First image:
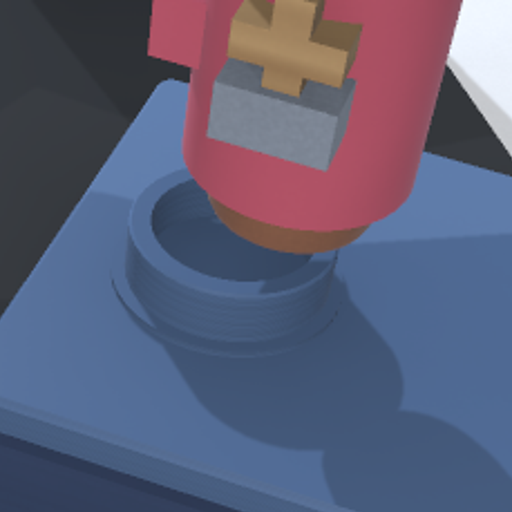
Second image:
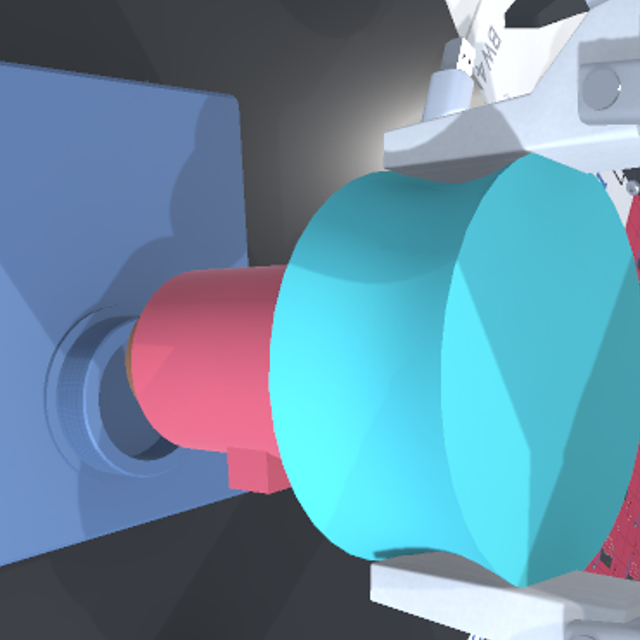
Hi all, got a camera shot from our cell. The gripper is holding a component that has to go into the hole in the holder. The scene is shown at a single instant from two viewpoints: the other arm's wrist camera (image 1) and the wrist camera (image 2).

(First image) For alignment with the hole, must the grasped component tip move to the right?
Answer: No
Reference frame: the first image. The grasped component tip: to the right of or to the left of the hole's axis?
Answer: Right
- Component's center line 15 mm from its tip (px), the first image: (308, 108)
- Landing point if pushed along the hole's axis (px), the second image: (150, 357)
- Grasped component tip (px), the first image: (290, 201)
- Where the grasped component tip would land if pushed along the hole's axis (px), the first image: (282, 242)
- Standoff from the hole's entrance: 7.0 mm
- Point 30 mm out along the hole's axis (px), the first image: (265, 38)
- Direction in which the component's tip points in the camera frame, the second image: [-0.78, -0.01, 0.63]
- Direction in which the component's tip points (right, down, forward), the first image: [-0.11, 0.65, 0.75]
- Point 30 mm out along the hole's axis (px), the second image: (267, 404)
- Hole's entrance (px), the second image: (152, 396)
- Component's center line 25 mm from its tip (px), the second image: (274, 361)
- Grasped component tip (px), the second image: (175, 358)
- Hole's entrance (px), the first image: (235, 226)
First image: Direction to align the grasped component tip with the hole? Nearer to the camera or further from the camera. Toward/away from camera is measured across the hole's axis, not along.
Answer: Further
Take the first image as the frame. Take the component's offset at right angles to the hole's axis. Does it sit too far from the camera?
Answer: No.
